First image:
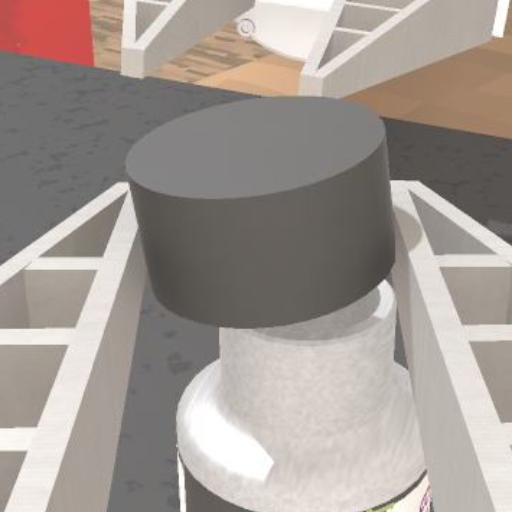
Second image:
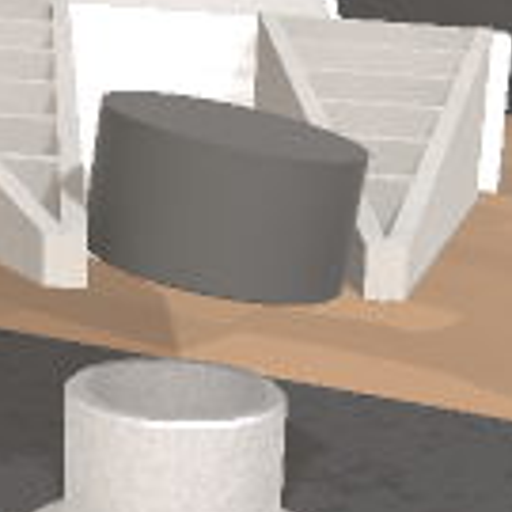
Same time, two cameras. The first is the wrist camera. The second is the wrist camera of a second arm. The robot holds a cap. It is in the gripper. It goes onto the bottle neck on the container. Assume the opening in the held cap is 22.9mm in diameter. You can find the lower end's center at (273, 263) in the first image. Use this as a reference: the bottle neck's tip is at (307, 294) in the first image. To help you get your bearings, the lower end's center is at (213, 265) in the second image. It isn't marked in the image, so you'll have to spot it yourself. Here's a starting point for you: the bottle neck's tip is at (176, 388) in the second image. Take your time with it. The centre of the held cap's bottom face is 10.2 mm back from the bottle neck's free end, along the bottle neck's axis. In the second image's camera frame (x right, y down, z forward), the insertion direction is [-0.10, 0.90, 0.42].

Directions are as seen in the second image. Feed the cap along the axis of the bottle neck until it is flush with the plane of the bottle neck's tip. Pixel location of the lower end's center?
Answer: (210, 359)
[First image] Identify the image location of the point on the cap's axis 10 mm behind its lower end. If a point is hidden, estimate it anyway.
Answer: (260, 181)
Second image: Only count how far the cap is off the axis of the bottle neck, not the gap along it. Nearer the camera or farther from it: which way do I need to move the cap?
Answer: Nearer the camera.
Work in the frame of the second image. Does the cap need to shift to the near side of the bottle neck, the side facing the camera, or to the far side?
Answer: near
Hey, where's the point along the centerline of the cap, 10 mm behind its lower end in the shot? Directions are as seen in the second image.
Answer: (229, 170)
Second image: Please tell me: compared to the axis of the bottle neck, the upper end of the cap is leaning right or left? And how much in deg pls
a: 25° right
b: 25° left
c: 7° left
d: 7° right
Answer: d
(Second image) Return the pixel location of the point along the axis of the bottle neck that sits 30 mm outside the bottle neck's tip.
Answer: (185, 84)
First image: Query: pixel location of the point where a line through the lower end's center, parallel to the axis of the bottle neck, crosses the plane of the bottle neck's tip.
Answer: (273, 340)
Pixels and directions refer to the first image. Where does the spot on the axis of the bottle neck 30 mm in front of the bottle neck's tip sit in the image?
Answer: (310, 62)
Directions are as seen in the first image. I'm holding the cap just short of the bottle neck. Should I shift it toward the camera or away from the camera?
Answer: I should shift it away from the camera.
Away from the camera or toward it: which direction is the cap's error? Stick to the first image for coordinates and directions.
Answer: Toward the camera.
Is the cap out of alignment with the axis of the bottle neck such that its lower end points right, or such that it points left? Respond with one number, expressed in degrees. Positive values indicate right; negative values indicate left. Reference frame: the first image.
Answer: +7
